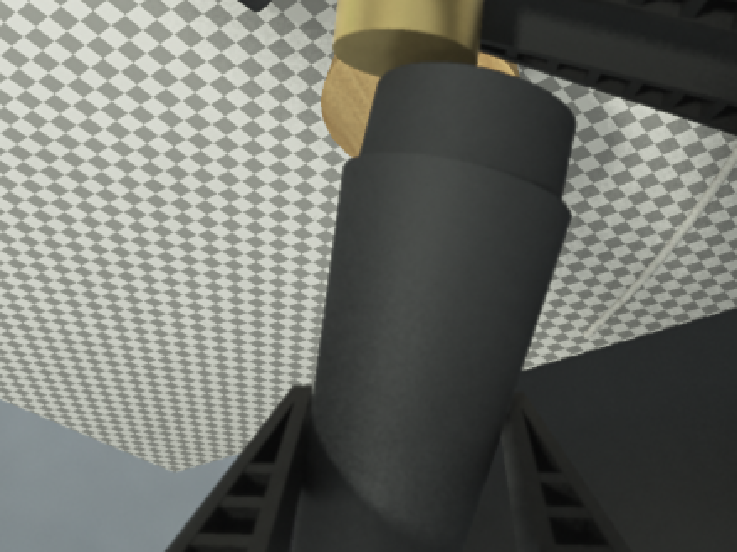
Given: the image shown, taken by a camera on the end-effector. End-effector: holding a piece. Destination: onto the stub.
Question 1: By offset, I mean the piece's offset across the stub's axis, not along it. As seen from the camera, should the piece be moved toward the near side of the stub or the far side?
near
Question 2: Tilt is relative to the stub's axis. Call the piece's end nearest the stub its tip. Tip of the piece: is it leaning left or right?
Right.
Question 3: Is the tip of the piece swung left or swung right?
It's swung right.
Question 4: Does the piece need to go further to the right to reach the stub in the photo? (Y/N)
N
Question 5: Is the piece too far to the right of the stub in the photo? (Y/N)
Y
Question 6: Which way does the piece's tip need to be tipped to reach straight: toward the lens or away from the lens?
Toward the lens, by 4°.
